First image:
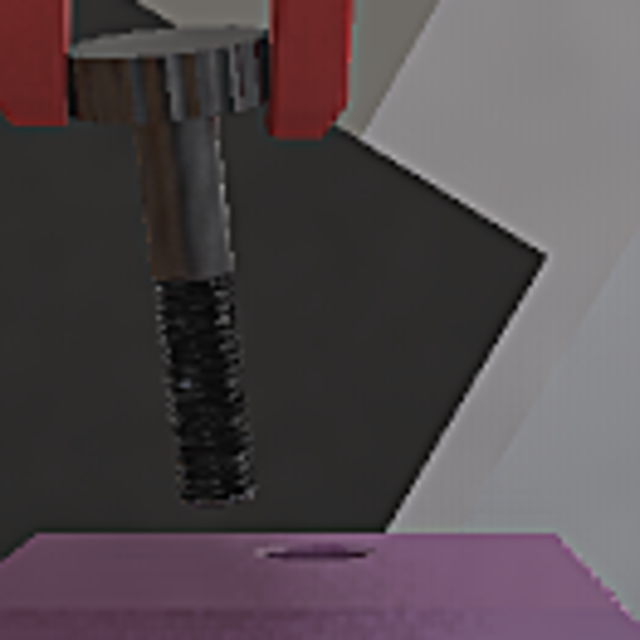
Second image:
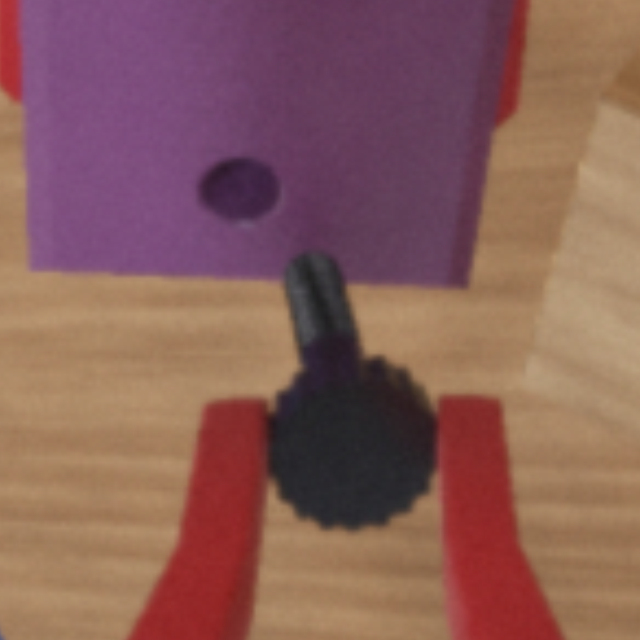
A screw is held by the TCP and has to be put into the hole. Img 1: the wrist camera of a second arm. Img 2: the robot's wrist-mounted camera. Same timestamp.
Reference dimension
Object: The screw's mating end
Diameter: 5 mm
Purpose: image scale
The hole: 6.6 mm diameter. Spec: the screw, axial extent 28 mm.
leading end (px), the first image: (218, 493)
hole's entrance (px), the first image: (315, 551)
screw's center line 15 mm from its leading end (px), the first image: (191, 262)
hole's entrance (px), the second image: (241, 193)
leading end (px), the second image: (312, 276)
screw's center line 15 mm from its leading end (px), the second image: (333, 363)
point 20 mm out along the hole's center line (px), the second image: (232, 362)
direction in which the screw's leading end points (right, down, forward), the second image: [-0.16, -0.34, 0.93]
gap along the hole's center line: 2.9 mm
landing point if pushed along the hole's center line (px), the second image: (311, 254)
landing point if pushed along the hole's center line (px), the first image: (218, 538)

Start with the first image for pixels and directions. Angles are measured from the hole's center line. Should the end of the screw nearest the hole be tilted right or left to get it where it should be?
left

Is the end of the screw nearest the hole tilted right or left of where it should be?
right

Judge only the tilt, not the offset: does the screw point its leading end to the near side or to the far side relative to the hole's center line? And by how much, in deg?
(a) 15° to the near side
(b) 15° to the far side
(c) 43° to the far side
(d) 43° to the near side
b

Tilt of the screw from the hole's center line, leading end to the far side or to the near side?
far side

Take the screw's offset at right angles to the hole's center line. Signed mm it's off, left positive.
5.9 mm

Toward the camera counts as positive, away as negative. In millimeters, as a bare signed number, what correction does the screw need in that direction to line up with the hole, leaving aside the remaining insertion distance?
6.4
